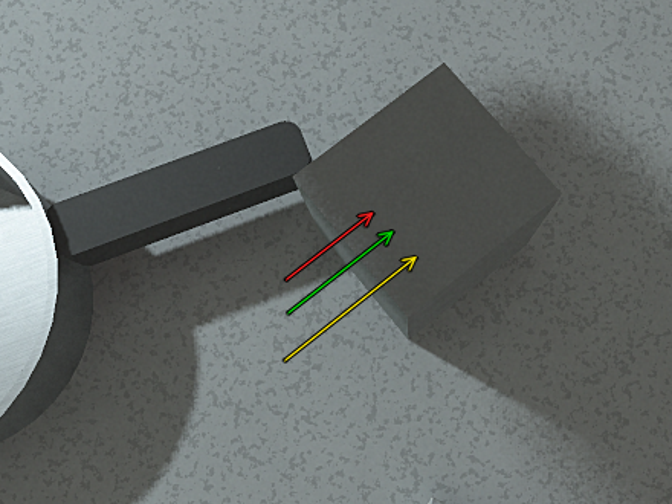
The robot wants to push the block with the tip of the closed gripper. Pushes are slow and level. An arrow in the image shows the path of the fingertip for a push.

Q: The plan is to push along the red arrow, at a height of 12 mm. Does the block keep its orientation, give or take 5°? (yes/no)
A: no
